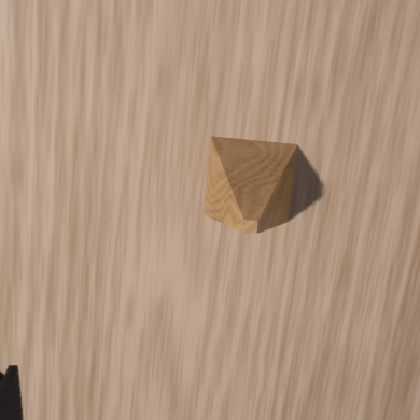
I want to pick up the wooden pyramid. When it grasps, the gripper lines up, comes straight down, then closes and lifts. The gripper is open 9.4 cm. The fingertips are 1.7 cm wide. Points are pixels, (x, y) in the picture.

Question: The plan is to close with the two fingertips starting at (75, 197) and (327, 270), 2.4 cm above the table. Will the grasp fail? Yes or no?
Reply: Yes
